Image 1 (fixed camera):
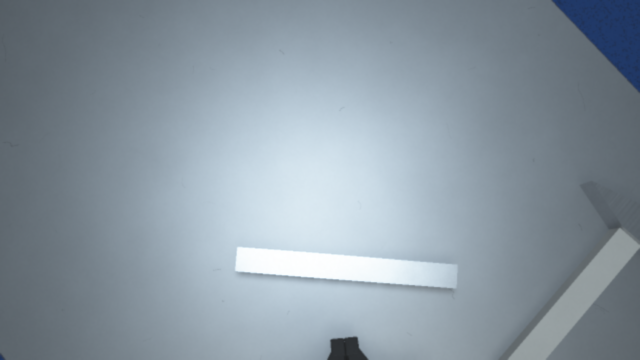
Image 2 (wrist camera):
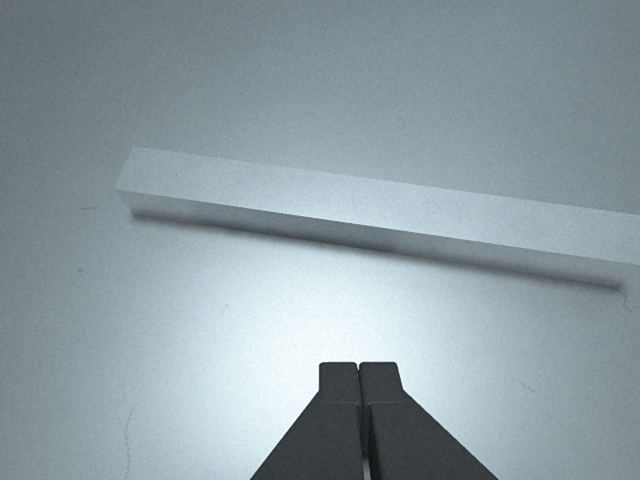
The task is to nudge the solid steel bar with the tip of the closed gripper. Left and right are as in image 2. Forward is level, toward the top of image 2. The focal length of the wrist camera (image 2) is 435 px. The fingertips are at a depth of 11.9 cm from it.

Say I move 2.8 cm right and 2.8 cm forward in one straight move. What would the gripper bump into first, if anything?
Nothing
